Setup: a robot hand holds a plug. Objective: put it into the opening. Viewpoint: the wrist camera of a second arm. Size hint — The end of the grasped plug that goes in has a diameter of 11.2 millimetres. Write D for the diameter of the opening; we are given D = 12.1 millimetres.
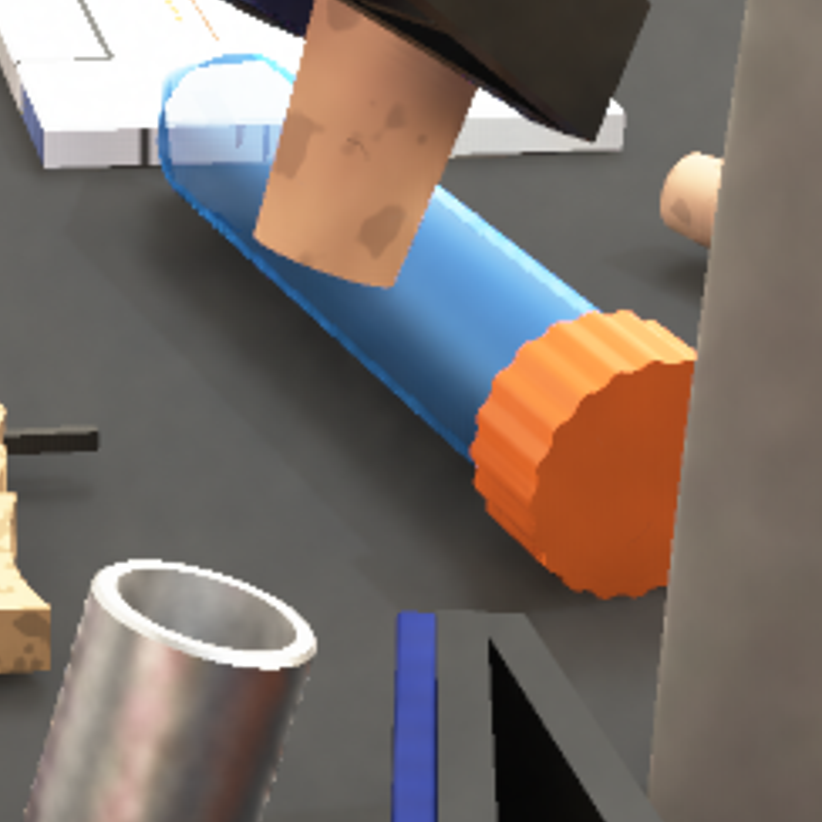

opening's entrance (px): x=206, y=609
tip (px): x=324, y=259
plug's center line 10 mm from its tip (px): x=378, y=103
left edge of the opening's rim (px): x=116, y=580
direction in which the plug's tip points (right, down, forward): [-0.33, 0.89, 0.32]
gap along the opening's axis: 22.9 mm
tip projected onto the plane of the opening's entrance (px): x=221, y=592
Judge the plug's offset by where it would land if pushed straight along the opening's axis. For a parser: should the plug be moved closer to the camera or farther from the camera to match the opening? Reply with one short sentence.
It should be moved closer to the camera.
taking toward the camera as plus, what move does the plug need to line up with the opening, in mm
+3.8 mm
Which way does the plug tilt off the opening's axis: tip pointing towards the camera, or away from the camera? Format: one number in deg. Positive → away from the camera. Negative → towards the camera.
-4
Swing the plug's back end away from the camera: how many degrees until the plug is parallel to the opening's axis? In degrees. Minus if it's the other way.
-4
